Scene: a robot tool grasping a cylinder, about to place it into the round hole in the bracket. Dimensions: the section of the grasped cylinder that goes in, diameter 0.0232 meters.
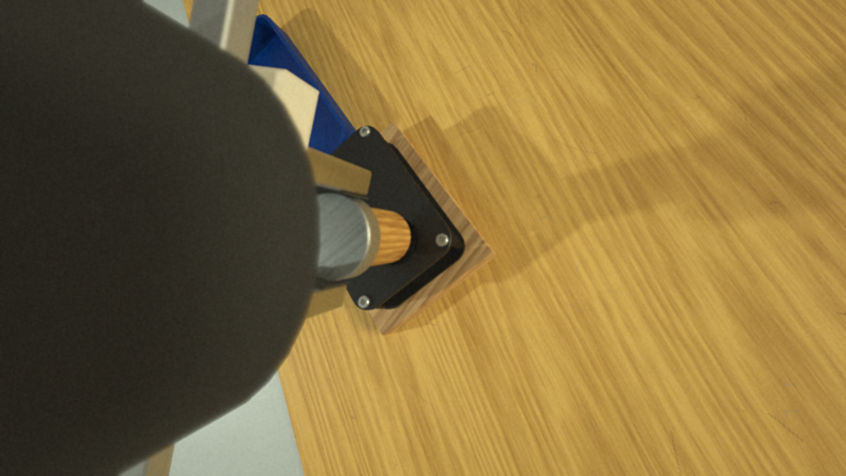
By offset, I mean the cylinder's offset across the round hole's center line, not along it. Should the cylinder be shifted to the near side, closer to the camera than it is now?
No
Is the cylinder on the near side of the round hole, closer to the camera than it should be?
Yes
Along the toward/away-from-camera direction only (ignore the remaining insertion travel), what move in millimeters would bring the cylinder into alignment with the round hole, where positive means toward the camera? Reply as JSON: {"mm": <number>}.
{"mm": -2.1}
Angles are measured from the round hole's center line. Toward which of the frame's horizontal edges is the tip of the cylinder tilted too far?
Toward the top edge
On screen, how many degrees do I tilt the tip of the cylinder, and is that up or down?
8°, down
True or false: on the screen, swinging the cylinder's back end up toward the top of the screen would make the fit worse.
False
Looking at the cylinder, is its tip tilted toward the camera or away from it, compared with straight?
away
